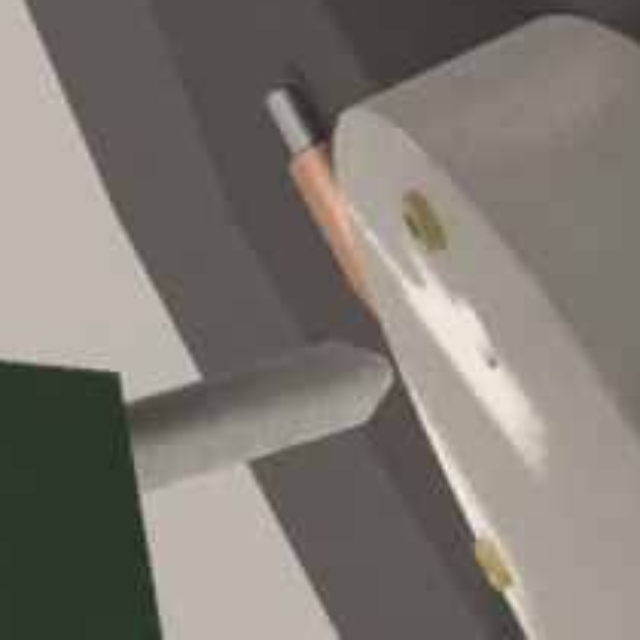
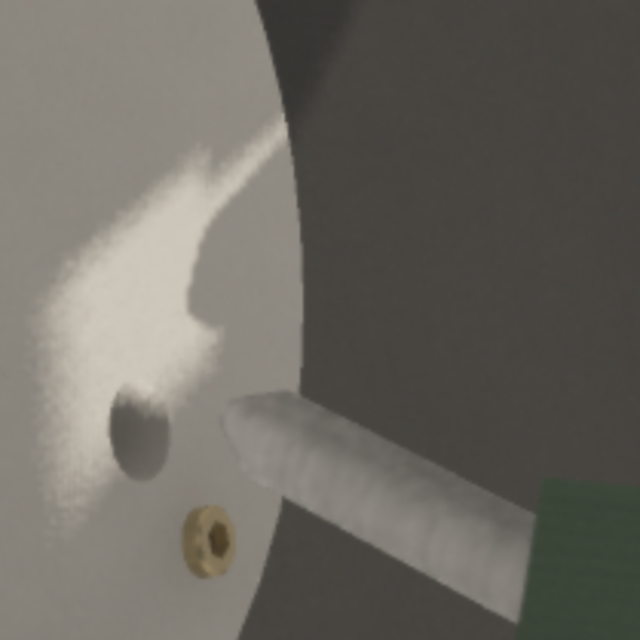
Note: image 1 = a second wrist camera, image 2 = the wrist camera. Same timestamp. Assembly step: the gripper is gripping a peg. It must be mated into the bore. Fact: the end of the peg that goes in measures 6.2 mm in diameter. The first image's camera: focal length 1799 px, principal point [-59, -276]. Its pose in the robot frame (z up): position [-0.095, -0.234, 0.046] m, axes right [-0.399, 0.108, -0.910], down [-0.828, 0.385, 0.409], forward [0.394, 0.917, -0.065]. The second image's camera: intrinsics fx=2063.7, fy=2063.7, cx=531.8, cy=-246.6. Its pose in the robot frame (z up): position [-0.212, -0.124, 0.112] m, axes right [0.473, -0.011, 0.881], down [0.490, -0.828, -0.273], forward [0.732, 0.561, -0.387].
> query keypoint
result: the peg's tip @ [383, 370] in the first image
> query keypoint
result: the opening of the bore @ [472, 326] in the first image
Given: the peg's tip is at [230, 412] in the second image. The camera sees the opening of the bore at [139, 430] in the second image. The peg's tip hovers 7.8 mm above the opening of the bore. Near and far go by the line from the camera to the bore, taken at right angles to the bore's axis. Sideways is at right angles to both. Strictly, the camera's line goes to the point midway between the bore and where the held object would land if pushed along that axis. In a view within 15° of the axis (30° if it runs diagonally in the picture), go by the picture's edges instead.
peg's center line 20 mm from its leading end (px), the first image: [172, 436]
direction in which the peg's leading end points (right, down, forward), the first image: [0.88, -0.07, 0.46]
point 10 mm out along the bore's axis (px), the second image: [257, 408]
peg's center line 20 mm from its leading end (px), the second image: [462, 535]
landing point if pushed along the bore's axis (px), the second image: [139, 429]
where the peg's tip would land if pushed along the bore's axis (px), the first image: [472, 327]
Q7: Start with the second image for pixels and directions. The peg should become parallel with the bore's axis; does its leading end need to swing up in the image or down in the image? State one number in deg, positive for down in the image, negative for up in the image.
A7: 29.9
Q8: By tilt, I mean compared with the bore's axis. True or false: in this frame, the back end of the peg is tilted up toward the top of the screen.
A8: False
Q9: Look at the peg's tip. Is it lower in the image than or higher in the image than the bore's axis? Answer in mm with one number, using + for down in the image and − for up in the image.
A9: 0
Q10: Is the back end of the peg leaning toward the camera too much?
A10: Yes
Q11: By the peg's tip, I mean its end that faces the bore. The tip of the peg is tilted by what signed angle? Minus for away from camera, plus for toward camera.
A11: -4.1°
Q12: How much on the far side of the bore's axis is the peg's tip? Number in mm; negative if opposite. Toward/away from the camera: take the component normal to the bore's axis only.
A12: 0
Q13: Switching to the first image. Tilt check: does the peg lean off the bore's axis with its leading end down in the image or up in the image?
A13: down
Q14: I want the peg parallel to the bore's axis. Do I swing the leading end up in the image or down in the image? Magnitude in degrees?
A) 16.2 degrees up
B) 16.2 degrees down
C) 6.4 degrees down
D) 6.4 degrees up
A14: D
